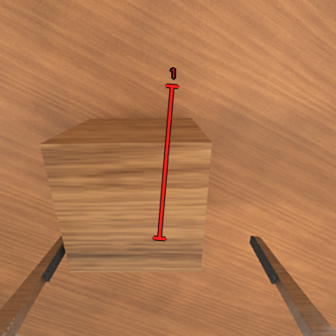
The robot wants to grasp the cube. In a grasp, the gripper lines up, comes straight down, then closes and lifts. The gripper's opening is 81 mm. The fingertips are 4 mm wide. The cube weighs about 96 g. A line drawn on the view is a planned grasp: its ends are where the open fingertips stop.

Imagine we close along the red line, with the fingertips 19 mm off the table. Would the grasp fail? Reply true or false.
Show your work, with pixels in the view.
Open fingertips: (159, 238) and (172, 86)
Way in: clear.
The fingers overlap it by 36 mm from their tips.
Width at the pads: 54 mm
Once gripped, the pads press on it about 5° from head-on.
Weight: about 96 g
Center of mass: (138, 185), 12 mm horizontally from the middle of where it's gripped
The pads can hold that.
Answer: false
